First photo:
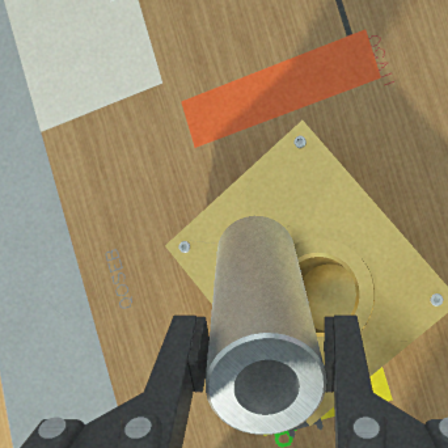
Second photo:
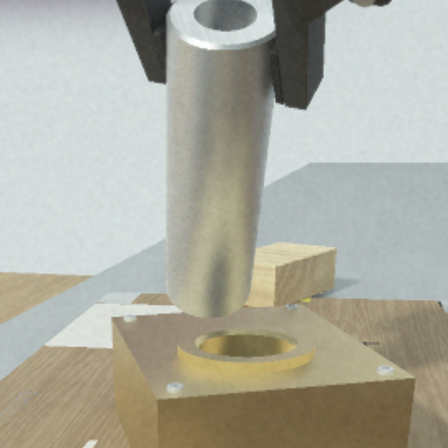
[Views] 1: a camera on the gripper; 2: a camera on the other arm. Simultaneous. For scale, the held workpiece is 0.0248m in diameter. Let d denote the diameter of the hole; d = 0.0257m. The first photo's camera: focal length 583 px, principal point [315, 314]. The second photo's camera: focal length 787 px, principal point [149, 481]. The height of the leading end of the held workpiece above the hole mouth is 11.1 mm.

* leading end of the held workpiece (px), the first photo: [256, 253]
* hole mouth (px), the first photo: [317, 294]
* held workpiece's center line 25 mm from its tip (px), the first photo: [258, 284]
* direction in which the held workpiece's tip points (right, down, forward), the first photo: [-0.12, -0.45, 0.89]
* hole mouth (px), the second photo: [245, 342]
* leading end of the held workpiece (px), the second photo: [208, 287]
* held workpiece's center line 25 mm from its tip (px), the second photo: [212, 217]
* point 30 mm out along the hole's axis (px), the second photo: [249, 229]
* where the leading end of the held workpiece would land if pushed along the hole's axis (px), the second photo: [207, 324]
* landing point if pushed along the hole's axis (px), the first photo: [265, 256]
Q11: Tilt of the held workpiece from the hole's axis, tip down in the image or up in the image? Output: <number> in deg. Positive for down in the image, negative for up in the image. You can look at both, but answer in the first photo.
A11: -27.1
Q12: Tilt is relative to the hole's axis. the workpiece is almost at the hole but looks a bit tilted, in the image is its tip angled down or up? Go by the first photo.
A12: its tip is angled up.
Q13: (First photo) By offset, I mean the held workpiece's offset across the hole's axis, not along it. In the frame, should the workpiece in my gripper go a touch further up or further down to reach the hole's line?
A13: down
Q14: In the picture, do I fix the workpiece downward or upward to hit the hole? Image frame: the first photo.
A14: Fix it downward in the picture.
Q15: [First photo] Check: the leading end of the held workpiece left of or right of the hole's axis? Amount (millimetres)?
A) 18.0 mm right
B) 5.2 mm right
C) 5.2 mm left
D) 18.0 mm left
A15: D
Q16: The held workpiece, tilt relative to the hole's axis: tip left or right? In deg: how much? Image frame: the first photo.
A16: 15.6 degrees left
